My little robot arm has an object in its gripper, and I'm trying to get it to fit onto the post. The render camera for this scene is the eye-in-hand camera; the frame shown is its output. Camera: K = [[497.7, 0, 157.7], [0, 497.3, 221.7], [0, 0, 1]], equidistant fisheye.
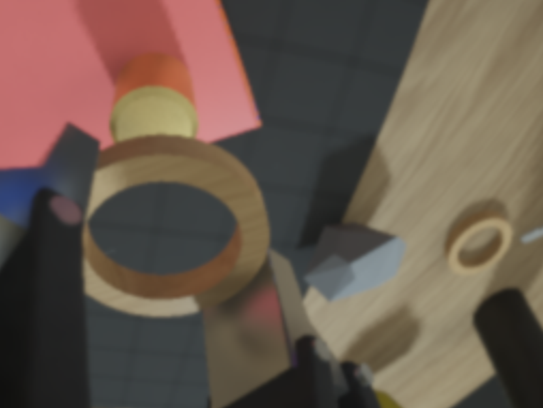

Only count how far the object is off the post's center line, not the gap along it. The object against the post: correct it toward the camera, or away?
toward the camera
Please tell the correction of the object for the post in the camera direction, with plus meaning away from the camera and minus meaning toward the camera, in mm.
-1.2 mm
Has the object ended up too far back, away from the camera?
Yes
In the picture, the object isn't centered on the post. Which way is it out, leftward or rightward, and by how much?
Rightward, 2.0 mm
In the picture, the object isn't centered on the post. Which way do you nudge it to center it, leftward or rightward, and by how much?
Leftward, 2.0 mm
